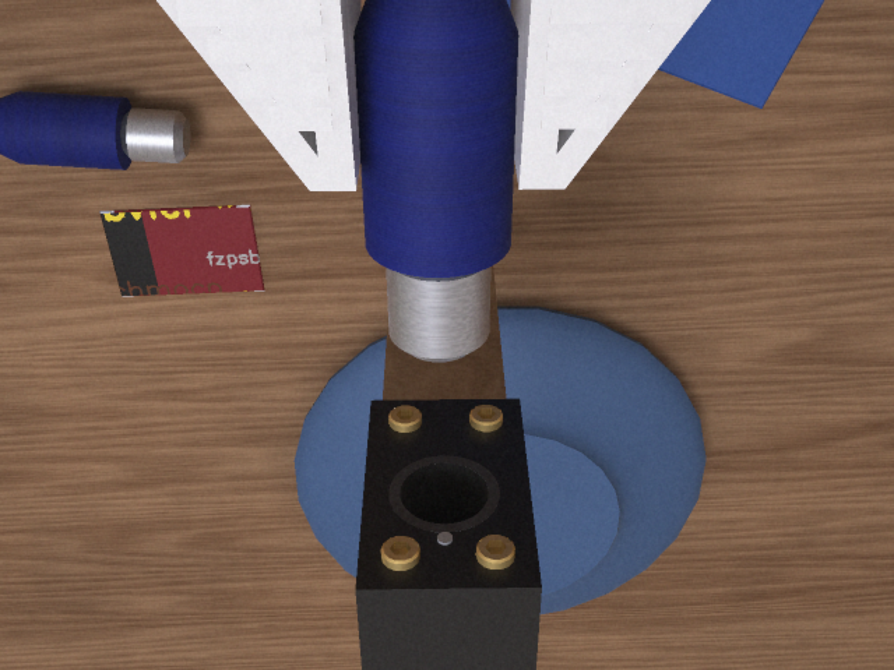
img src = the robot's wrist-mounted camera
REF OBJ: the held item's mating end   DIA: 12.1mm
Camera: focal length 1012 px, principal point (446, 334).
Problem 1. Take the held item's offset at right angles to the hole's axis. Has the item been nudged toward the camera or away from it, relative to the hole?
Toward it
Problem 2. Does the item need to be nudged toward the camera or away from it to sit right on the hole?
Away from it
